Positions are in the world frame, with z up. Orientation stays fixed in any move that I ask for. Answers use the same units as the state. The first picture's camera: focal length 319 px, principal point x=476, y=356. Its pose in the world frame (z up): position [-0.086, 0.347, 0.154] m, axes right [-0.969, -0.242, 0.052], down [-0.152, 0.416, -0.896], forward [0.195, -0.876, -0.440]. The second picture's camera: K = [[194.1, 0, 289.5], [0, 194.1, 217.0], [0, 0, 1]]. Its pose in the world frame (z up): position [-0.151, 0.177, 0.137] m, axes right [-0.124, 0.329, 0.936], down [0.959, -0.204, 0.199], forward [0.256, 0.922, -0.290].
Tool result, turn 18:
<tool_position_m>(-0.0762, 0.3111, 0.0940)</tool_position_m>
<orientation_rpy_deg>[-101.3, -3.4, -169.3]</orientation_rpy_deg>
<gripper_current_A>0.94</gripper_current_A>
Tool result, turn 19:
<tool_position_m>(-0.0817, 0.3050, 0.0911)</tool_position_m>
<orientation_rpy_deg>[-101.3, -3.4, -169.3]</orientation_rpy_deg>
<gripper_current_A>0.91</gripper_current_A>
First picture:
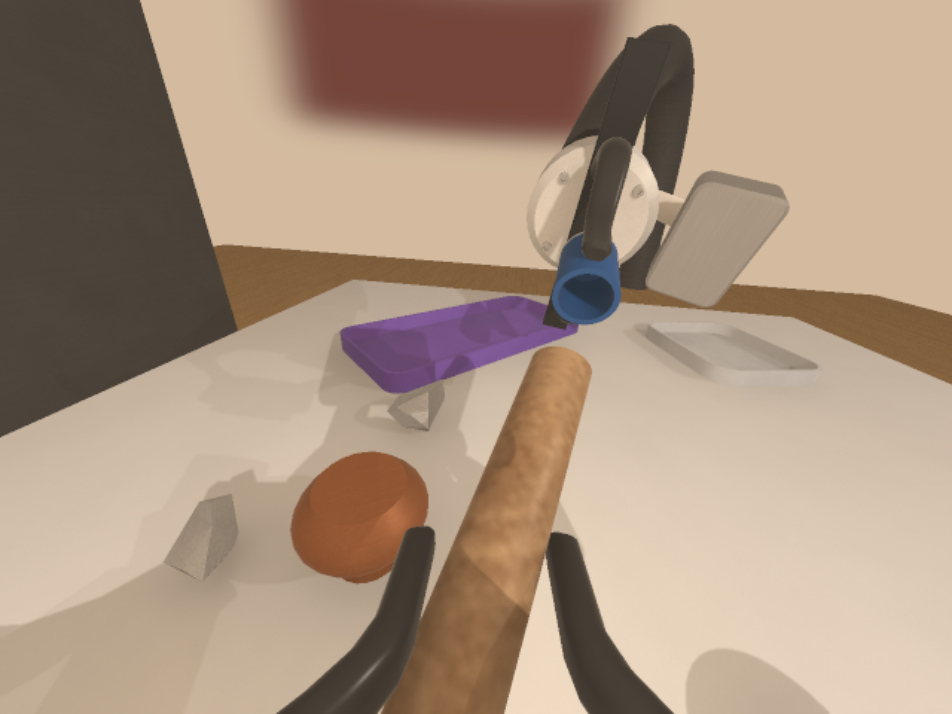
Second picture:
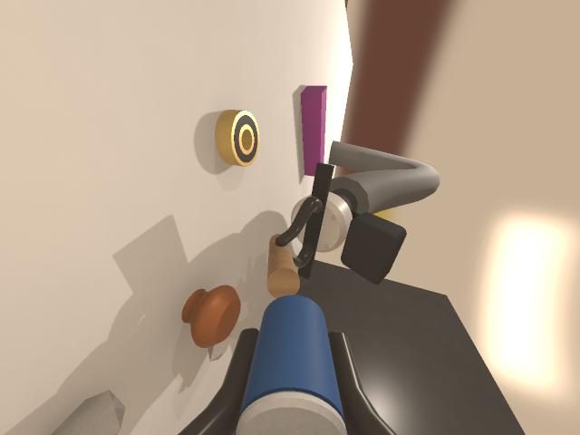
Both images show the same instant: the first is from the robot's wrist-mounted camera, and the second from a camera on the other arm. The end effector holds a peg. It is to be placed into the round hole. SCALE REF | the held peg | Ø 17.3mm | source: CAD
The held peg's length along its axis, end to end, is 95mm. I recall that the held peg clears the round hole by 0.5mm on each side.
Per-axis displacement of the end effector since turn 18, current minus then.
(-0.0055, -0.0061, -0.0029)
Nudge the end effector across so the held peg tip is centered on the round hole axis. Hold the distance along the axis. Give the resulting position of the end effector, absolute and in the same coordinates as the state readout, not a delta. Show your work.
Now at (-0.0817, 0.3050, 0.0911)
Move by (-0.0048, 0.0016, 0.0047)
x: -0.0817 - 0.0048 = -0.0865
y: 0.3050 + 0.0016 = 0.3066
z: 0.0911 + 0.0047 = 0.0958
Final answer: (-0.0865, 0.3066, 0.0958)
